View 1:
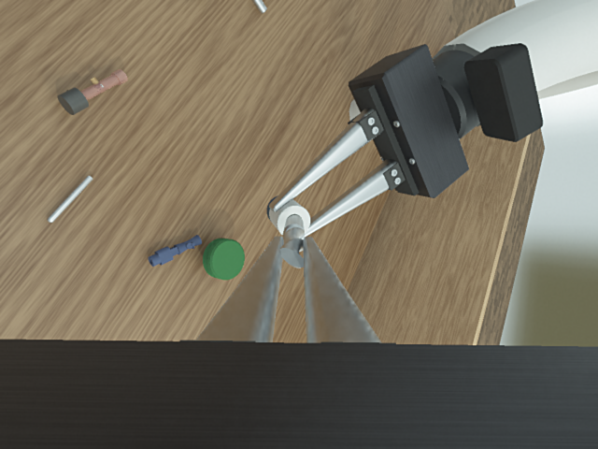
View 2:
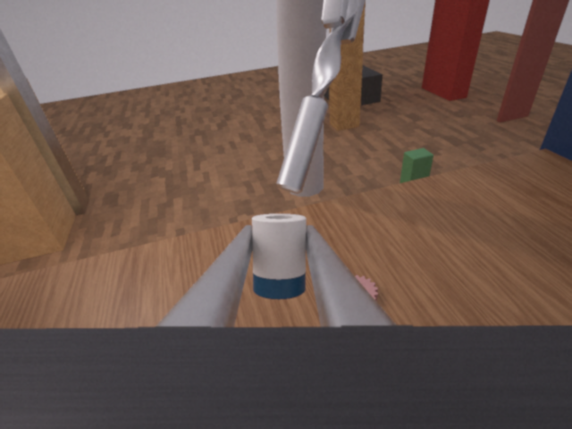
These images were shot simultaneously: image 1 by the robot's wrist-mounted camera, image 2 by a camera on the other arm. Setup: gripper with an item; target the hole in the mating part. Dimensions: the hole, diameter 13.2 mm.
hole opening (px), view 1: x=294, y=222
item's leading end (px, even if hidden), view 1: x=294, y=224
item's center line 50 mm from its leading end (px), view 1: x=293, y=236
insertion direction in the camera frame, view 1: [-0.30, -0.30, 0.91]
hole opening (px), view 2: x=279, y=217
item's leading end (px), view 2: x=288, y=190
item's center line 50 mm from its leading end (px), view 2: x=318, y=92
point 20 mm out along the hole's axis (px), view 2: x=278, y=175
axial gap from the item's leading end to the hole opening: 13 mm
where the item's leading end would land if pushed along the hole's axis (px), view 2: x=288, y=216
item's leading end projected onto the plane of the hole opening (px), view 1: x=289, y=218
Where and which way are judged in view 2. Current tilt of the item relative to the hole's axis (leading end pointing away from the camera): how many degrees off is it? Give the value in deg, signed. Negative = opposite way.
-10.3
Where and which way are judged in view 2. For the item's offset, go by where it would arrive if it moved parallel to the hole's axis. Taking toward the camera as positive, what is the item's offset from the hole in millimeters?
-2 mm
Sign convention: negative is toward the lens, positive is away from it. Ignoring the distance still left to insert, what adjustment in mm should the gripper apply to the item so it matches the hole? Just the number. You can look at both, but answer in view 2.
-2
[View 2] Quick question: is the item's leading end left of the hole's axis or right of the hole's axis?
right
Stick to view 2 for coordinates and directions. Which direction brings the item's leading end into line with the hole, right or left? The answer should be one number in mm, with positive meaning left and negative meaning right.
4
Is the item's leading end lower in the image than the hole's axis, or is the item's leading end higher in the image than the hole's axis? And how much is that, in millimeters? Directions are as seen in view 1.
higher, 3 mm
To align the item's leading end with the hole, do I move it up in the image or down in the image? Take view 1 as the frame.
down
